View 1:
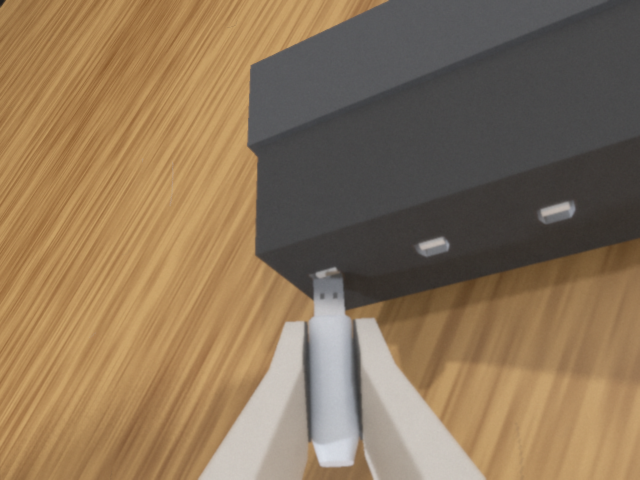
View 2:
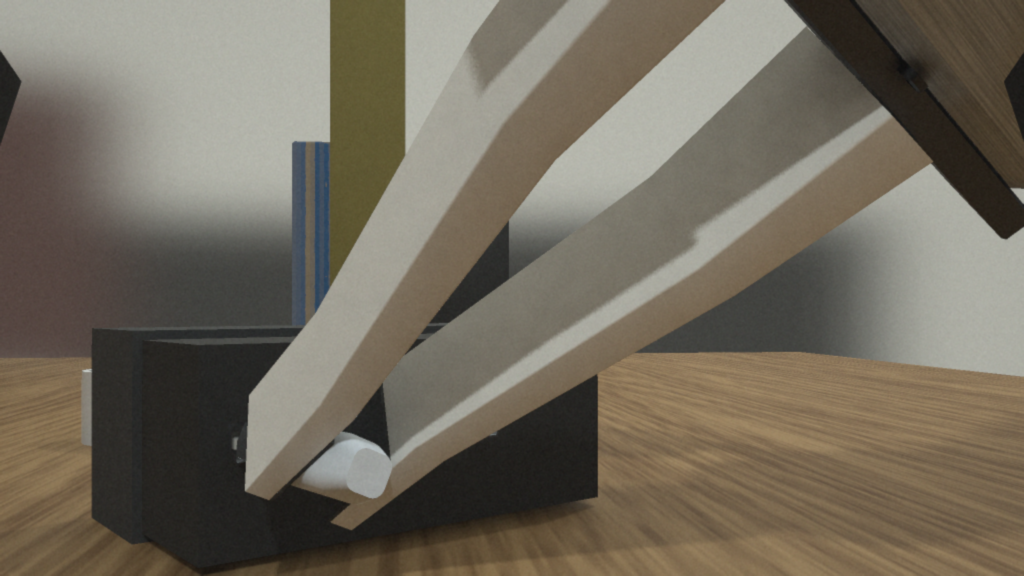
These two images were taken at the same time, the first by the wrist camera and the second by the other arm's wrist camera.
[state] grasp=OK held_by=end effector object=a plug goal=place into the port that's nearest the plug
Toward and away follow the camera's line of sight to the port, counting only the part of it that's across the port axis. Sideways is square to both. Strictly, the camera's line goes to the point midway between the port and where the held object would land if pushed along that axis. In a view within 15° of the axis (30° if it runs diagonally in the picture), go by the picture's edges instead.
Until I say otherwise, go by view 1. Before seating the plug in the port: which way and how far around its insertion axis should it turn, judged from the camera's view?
counterclockwise 25°
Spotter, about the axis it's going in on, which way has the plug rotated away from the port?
Clockwise
